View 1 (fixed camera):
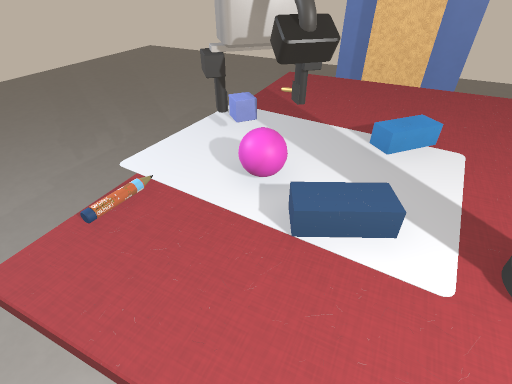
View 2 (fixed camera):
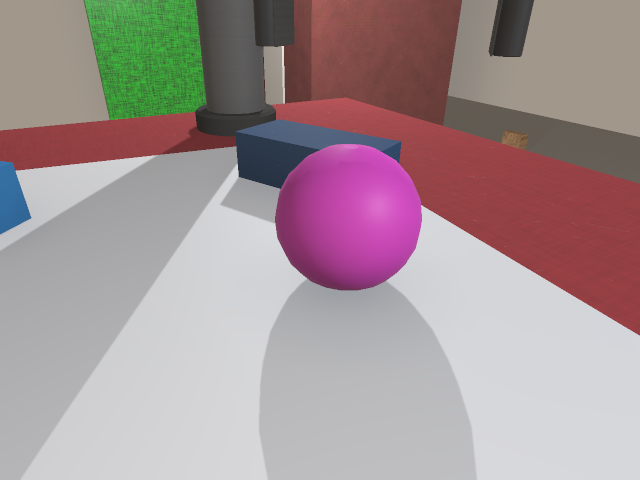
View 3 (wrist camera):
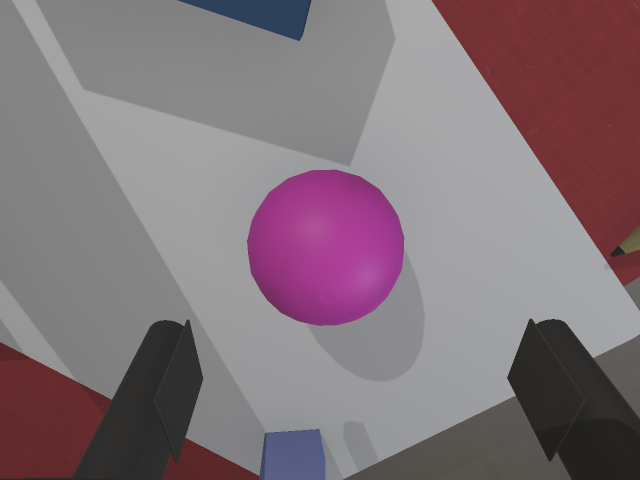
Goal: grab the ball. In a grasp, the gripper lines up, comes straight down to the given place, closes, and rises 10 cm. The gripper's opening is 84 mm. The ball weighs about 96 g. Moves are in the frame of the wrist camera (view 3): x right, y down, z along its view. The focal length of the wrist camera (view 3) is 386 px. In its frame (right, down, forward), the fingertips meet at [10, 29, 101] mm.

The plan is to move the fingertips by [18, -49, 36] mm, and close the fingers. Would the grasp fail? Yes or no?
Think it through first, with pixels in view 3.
Open fingertips: [279, 183] and [516, 182]
Their height above the table: 49 mm
Way in: clear.
The fingers overlap it by 6 mm from their tips.
They only catch its edge, so the first finger pushes it aside.
Answer: Yes
